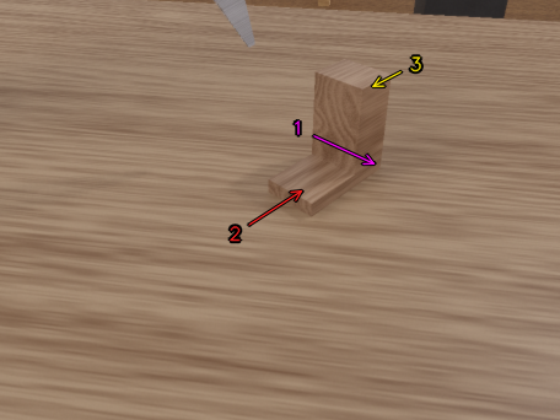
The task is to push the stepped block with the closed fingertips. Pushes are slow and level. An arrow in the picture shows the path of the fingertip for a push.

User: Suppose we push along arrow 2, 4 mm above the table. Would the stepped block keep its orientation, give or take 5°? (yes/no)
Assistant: yes
